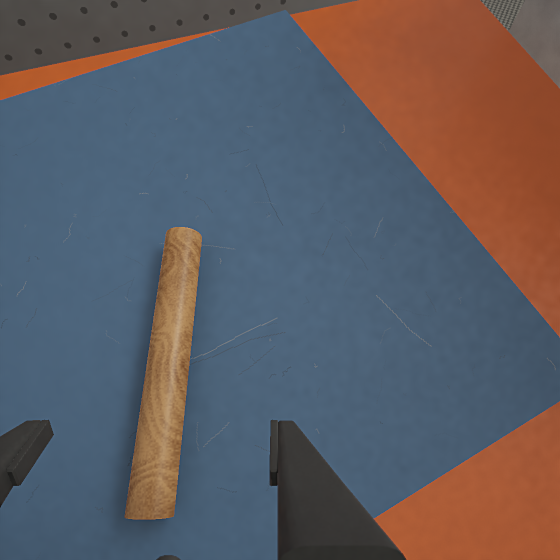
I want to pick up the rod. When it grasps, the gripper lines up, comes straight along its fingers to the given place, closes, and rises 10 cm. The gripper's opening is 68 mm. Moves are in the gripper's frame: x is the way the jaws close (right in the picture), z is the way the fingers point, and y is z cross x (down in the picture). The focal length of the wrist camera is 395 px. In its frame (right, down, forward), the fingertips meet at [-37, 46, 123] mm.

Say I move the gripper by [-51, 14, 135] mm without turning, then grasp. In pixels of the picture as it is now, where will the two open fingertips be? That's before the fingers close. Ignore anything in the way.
[87, 281] and [194, 282]

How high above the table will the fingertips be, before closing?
23 mm

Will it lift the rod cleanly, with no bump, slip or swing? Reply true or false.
false

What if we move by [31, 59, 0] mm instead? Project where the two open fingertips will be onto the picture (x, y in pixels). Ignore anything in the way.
[172, 545] and [353, 545]

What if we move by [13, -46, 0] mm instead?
[58, 296] and [317, 296]

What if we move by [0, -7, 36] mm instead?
[95, 341] and [272, 342]

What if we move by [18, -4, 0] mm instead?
[106, 416] and [327, 416]
